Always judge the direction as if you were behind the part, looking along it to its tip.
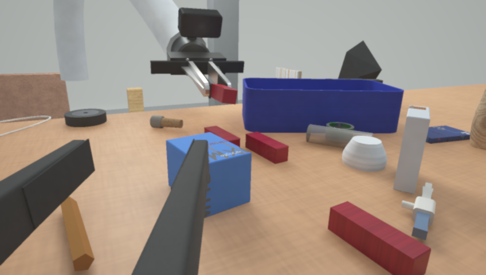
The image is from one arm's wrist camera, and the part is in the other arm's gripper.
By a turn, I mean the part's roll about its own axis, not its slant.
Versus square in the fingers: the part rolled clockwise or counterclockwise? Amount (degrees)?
Counterclockwise, 9.2 degrees
